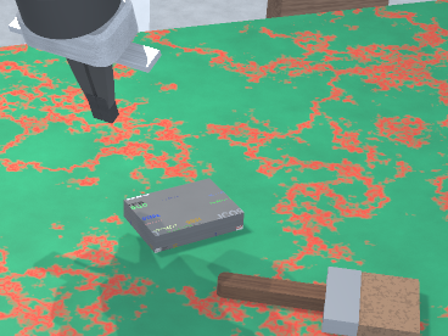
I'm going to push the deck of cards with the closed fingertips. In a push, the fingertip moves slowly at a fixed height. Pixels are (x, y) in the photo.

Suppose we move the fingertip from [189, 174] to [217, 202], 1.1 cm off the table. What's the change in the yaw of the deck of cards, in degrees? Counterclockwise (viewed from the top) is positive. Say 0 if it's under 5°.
-37
